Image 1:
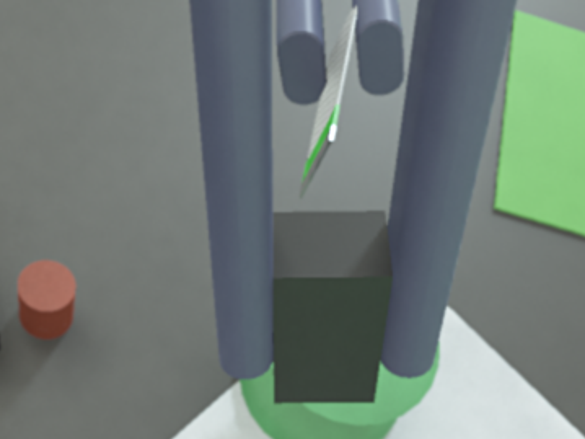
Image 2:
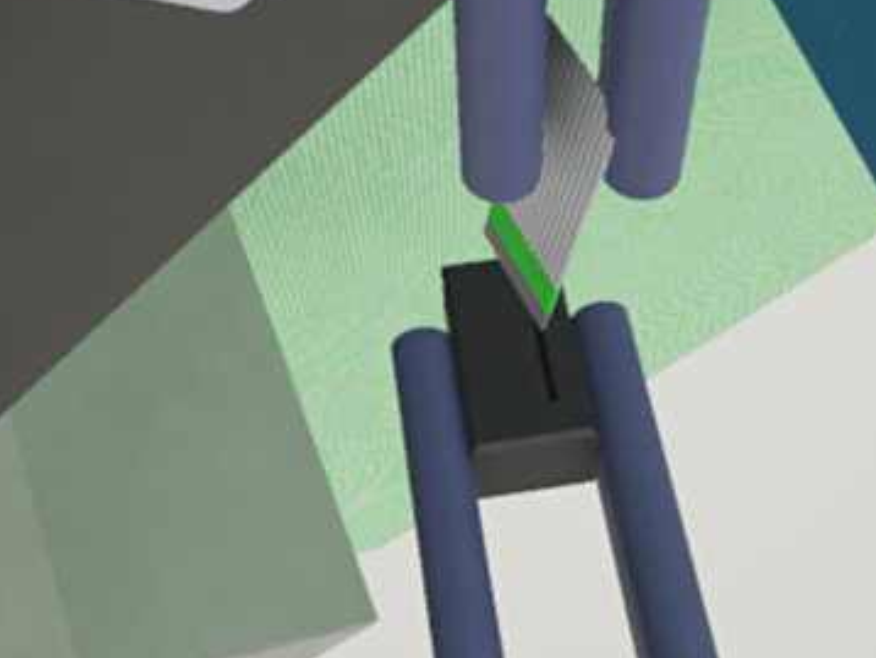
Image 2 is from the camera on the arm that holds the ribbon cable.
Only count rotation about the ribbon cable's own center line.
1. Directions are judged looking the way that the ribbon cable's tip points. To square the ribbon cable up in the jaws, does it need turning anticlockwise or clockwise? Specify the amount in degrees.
27° clockwise
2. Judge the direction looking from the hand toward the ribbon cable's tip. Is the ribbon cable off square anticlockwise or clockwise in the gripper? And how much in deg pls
27° anticlockwise
